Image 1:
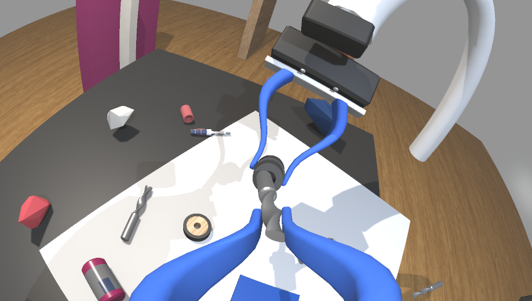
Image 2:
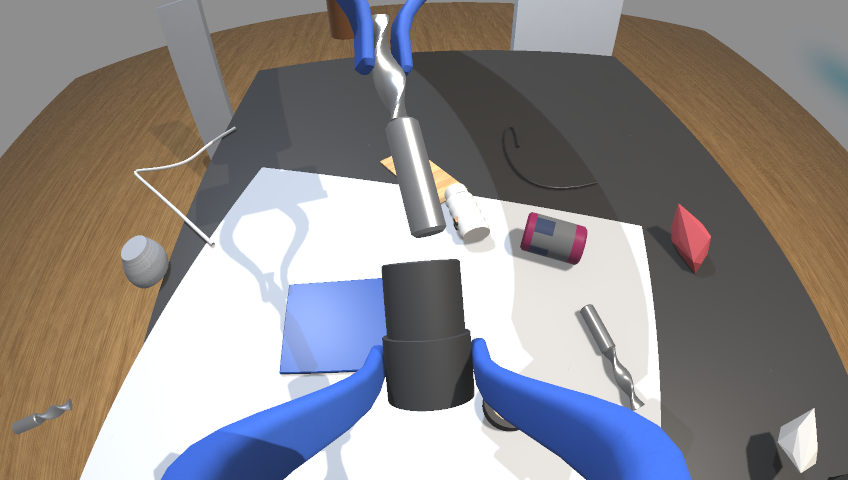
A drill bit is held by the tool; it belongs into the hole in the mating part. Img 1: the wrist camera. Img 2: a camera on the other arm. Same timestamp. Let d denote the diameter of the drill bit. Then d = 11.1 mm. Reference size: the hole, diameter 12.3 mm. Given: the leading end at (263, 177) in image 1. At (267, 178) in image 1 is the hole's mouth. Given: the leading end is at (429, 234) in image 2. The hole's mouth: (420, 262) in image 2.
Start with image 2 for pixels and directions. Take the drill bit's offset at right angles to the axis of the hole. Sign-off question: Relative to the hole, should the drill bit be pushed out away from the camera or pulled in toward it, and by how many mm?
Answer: Out away from the camera, 1.4 mm
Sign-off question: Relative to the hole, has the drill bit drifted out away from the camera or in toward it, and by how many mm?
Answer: In toward the camera, 1.4 mm
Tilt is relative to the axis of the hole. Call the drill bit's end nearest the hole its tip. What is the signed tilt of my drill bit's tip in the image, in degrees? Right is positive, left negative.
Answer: 9.4°
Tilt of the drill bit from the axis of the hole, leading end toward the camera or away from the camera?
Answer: toward
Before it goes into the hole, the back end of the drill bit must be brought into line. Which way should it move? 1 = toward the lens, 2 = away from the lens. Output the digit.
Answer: 1
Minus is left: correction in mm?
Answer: -3.5 mm
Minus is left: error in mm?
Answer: 3.5 mm
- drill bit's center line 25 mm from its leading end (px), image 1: (266, 188)
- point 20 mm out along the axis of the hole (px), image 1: (266, 184)
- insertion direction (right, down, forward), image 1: [0.06, -0.10, 0.99]
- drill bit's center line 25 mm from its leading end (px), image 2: (410, 158)
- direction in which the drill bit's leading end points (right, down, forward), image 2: [0.24, 0.96, -0.13]
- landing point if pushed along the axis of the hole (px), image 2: (432, 261)
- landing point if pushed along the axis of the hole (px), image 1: (264, 175)
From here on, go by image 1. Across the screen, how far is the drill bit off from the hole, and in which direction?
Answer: 2.6 mm to the left
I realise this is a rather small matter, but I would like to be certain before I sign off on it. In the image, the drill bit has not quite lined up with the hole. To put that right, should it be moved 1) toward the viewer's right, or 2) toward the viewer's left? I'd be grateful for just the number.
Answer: 1
